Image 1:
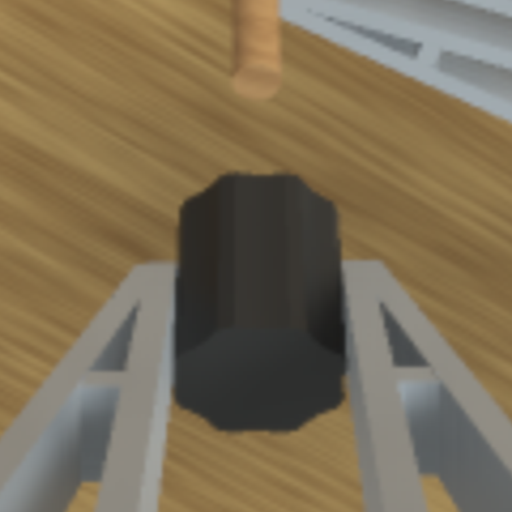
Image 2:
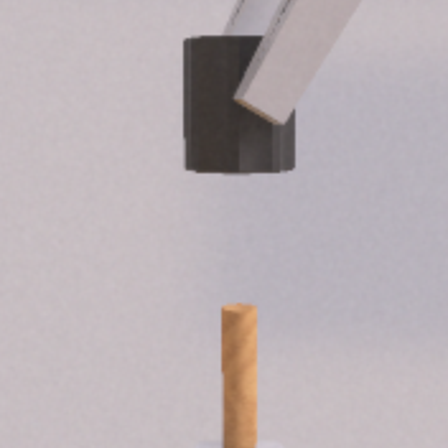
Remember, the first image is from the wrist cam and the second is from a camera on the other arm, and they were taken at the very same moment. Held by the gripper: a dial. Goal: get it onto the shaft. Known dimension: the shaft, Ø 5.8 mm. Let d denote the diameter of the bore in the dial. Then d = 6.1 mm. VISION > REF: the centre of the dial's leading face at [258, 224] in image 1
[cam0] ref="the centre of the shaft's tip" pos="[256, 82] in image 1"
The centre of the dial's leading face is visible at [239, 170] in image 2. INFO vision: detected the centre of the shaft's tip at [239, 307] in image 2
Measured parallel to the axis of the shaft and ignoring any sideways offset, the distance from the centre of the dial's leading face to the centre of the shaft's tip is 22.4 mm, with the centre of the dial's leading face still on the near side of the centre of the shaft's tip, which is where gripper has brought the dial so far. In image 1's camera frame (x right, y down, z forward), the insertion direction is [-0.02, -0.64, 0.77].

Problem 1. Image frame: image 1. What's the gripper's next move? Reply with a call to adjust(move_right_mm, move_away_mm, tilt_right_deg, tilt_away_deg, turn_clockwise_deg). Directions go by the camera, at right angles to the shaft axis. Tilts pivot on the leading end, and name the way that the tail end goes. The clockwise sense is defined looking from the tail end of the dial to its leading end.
adjust(0.0, 0.0, 0, 0, 0)
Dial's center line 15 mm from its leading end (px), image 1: [259, 339]
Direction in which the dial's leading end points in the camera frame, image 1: [-0.02, -0.64, 0.77]
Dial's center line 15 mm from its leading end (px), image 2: [239, 73]
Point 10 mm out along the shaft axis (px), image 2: [239, 247]
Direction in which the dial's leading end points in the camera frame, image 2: [0.00, 0.98, 0.20]
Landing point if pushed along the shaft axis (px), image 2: [239, 307]
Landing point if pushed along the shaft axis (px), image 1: [256, 82]
